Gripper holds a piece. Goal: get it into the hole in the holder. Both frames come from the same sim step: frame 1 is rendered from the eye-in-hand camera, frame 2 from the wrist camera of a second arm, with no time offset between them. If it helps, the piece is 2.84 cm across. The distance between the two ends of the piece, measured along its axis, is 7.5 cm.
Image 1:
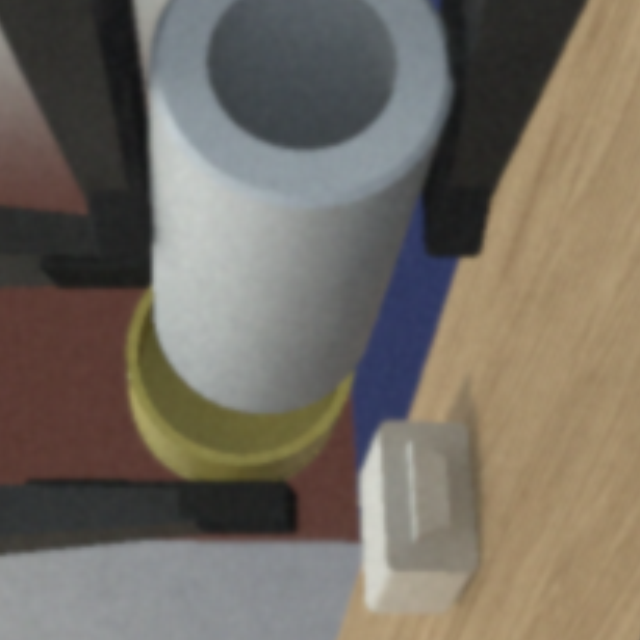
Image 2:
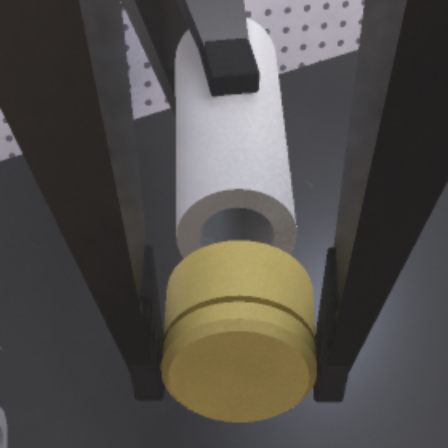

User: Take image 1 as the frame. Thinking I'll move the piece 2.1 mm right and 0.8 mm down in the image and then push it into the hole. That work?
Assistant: No. That move goes the wrong way. Swing the piece's tail end 3° down in the image, pivoting on its tip. Shift the piece 2.1 mm left and 0.8 mm down in the image. Then push it straight in.
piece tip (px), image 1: x=263, y=308
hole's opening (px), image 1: x=241, y=352
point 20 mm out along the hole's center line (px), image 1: x=246, y=316
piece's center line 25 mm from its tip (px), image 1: x=273, y=243
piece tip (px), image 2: x=236, y=237
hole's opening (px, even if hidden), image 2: x=239, y=296
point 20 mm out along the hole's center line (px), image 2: x=240, y=235
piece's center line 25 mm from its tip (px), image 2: x=232, y=170
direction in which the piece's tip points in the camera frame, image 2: [0.04, 0.79, -0.62]
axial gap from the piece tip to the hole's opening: 21.6 mm
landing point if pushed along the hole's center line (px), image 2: x=235, y=302
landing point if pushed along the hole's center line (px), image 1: x=256, y=347
